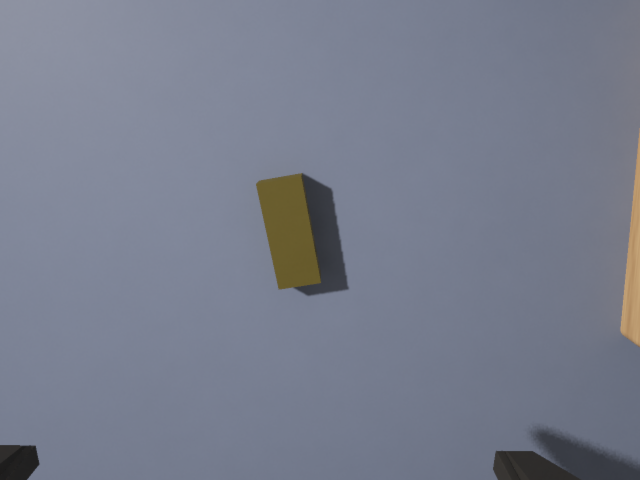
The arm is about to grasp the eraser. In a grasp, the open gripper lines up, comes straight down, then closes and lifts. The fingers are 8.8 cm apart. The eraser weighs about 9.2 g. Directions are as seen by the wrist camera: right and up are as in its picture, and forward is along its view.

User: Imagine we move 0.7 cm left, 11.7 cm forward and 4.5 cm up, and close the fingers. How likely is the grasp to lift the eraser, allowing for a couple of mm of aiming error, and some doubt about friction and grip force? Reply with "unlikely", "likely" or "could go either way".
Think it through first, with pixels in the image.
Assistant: Open fingertips: [188, 233] and [377, 235]
Their height above the table: 0.7 cm
Way in: clear.
The fingers overlap it by 0.4 cm from their tips.
Width at the pads: 2.0 cm
Once gripped, the pads press on it about 10° from head-on.
Weight: about 9.2 g
Center of mass: [290, 232], 0.1 cm horizontally from the middle of where it's gripped
The pads can hold that.
Answer: likely
